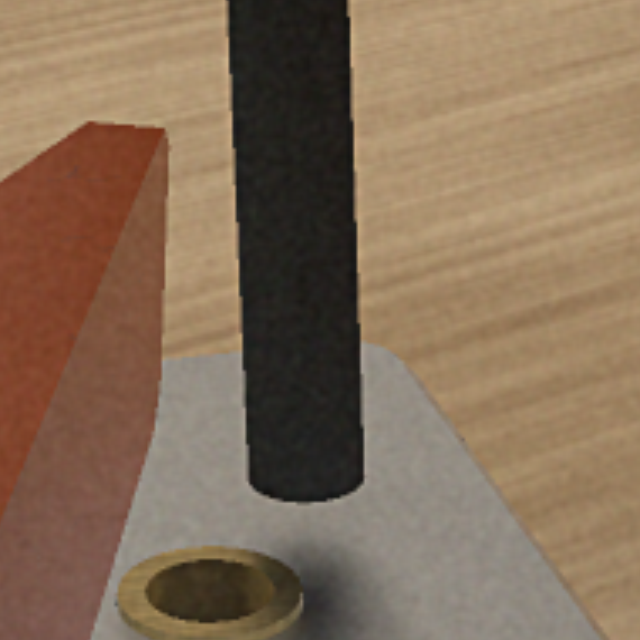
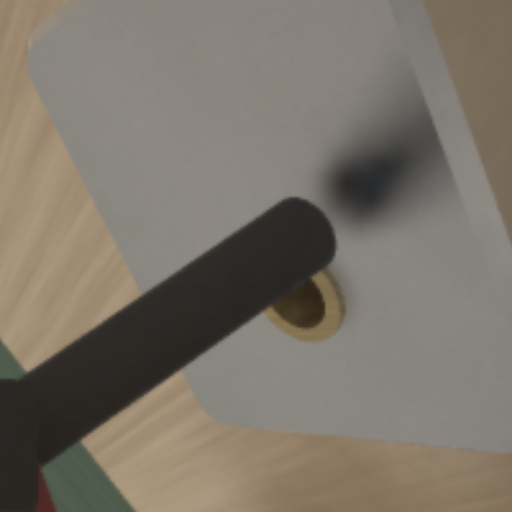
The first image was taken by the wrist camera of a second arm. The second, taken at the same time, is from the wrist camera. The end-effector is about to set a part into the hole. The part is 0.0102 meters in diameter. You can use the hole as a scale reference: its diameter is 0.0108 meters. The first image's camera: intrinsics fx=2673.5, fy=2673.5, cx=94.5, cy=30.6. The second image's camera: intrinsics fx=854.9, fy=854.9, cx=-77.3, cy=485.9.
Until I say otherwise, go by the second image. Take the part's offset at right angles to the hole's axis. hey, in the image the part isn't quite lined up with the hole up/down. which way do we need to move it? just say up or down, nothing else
down

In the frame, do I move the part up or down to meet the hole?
down

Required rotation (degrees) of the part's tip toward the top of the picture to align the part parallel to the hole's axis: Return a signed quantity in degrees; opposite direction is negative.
2

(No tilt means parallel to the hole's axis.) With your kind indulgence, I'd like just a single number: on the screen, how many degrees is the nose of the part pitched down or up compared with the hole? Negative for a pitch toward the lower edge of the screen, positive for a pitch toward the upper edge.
-2°

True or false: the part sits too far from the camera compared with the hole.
False

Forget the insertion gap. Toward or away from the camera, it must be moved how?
Away from the camera

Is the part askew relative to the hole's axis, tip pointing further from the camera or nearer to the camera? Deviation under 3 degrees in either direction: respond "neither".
neither
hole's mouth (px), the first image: x=209, y=590
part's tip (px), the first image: x=306, y=477
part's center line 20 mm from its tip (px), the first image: x=298, y=263
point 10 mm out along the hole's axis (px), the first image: x=206, y=481
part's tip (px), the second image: x=302, y=234
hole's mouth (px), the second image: x=293, y=296
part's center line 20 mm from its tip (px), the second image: x=184, y=316
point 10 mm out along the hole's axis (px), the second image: x=243, y=335
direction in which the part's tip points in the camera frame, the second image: [0.81, -0.56, 0.18]
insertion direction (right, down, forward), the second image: [0.79, -0.59, 0.19]
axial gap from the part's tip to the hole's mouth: 4 mm
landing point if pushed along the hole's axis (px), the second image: x=323, y=218
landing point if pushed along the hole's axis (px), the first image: x=306, y=517

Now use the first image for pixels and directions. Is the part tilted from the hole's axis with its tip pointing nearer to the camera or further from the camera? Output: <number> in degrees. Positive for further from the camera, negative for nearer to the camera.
-2
